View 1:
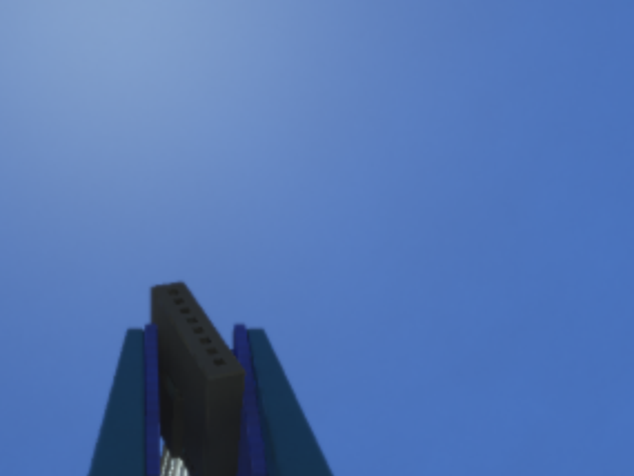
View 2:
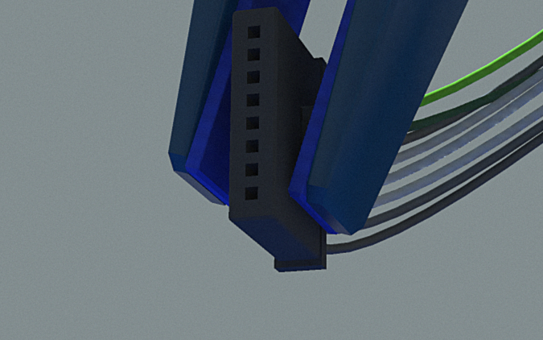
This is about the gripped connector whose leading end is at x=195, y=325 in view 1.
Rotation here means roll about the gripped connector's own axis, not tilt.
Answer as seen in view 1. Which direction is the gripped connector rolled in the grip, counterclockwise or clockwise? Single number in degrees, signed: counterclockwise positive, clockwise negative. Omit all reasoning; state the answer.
17
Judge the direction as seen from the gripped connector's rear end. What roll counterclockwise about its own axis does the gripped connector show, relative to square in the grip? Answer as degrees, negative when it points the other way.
-17
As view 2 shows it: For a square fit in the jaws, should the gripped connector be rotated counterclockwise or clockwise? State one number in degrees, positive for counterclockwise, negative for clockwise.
-17
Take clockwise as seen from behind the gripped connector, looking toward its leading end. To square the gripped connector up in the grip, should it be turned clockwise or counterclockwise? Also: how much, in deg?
counterclockwise, 17 deg
